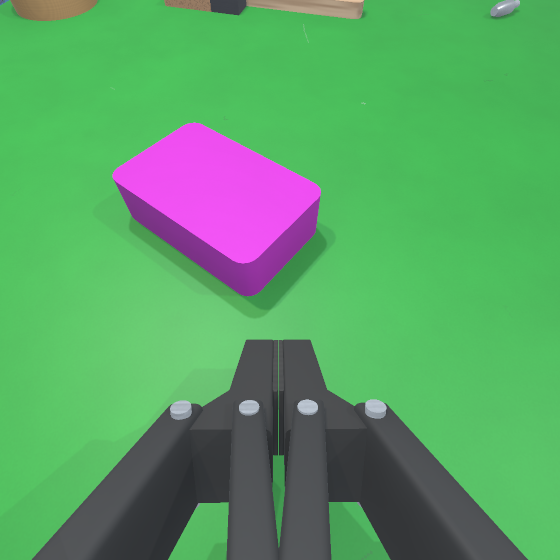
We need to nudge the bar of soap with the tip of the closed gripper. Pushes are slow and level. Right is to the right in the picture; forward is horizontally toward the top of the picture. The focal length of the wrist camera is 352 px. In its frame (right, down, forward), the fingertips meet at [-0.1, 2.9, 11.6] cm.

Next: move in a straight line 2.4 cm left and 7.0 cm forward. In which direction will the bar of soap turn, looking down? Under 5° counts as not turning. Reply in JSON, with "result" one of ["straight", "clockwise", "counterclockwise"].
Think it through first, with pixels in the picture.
The push goes from [278, 368] to [223, 212].
In the picture, it goes mostly up.
The center of mass is at [218, 202]. Projected to the push's height, it's at [216, 189].
The push's line passes through the center of mass.
Pushing up, through the center of mass, slides it with almost no turn.
Answer: {"result": "straight"}

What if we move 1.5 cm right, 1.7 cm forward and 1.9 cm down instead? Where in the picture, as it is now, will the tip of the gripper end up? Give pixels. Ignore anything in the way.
[315, 342]

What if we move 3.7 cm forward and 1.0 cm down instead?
[278, 288]
